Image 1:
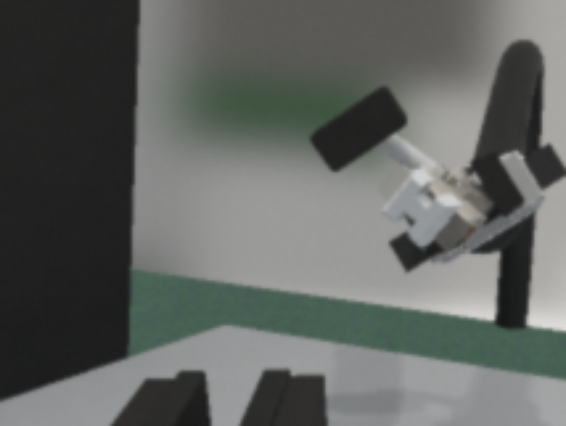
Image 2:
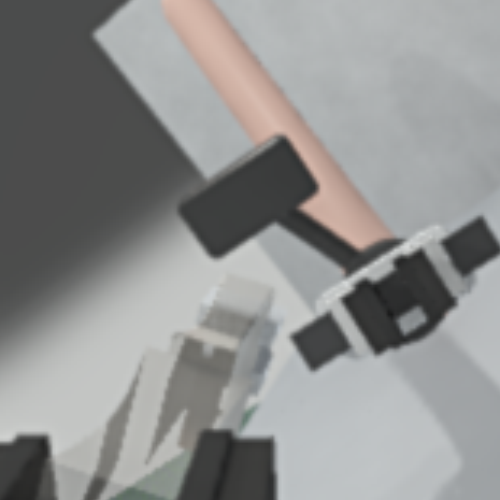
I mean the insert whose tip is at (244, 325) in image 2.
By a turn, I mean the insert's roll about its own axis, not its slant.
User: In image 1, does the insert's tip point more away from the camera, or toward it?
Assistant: Toward
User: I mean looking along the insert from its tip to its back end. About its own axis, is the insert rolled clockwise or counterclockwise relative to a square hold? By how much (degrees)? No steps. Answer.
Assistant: Counterclockwise, 18°
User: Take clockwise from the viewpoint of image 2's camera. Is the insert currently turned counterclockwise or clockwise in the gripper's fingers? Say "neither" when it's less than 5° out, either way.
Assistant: Clockwise
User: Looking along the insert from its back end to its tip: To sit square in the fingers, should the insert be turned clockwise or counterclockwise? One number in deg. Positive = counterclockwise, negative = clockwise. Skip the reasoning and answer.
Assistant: 18
